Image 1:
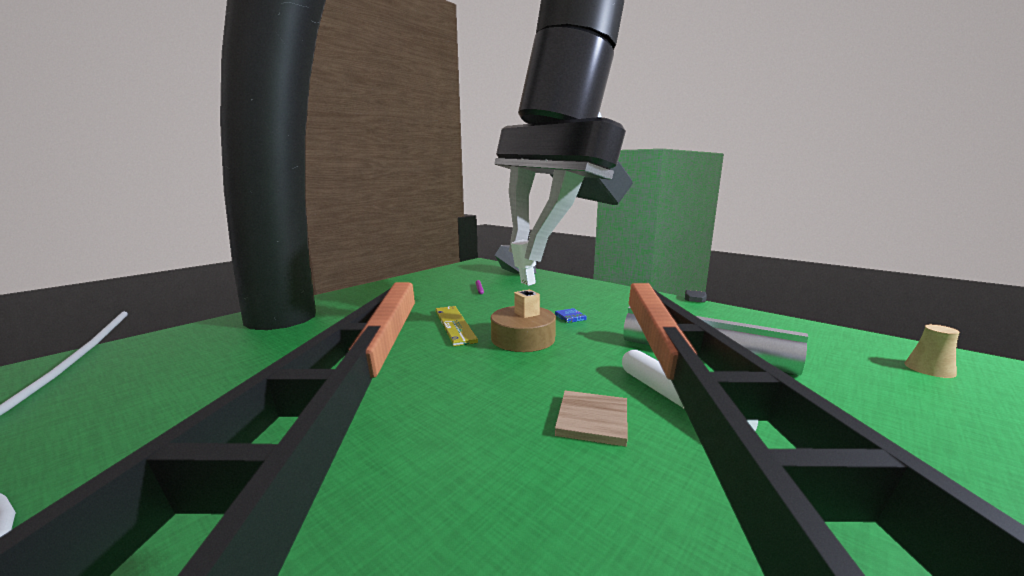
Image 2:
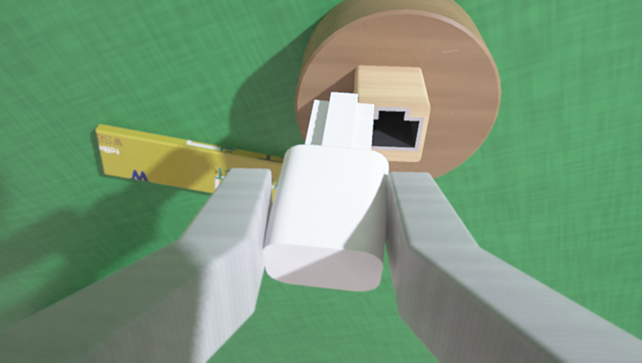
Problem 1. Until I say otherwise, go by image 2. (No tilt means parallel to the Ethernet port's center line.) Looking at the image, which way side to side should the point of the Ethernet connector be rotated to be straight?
Left

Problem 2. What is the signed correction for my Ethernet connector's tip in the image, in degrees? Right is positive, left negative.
-4.3°

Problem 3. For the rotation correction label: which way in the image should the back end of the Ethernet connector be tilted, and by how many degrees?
Right, 4.3°

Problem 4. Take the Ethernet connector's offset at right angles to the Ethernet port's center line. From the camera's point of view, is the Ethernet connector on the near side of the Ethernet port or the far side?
The near side.

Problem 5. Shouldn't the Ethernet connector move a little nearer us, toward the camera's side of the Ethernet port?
No

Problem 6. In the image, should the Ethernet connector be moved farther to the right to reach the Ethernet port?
Yes

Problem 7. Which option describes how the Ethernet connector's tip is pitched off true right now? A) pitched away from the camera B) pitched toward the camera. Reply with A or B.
B

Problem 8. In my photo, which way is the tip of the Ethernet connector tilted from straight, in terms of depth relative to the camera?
Toward the camera

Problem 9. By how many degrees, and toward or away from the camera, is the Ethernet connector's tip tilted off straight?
8.9 degrees, toward the camera.
